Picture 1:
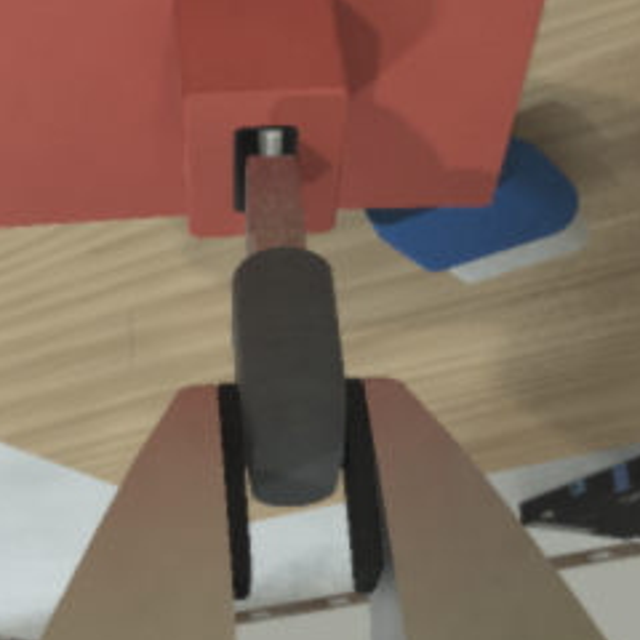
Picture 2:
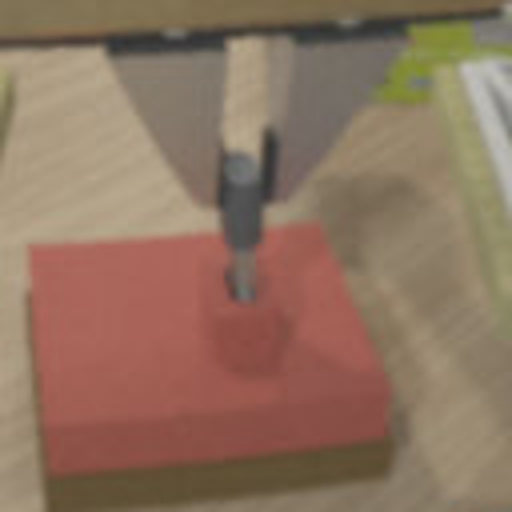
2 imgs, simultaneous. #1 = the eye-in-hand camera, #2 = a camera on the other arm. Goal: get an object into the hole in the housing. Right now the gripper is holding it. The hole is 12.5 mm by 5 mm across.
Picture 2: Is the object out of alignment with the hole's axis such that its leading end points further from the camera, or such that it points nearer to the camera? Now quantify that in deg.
1° nearer
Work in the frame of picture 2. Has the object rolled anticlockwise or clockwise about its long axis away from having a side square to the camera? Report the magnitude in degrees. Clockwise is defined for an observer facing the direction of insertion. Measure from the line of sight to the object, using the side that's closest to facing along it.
Unclear from this view: probably between 6° anticlockwise and 36° anticlockwise. I'd look again from closer, or from another side.
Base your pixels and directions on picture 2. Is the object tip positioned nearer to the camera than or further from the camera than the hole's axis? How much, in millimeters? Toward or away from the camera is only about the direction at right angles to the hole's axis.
0.1 mm further
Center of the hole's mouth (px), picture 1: (264, 170)
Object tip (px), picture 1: (268, 194)
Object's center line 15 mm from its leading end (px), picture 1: (282, 325)
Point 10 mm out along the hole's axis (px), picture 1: (274, 255)
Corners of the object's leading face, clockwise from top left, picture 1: (245, 154), (294, 153), (289, 230), (244, 232)
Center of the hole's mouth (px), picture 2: (239, 284)
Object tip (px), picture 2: (239, 274)
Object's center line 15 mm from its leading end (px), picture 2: (240, 221)
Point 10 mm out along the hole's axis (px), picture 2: (240, 250)
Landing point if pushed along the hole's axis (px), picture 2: (239, 283)
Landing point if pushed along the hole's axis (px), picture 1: (265, 170)
